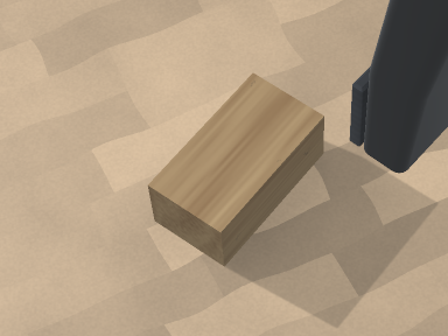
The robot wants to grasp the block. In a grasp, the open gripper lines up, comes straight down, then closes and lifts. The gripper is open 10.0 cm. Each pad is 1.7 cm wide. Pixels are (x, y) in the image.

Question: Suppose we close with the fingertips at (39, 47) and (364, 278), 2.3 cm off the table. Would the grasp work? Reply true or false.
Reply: false
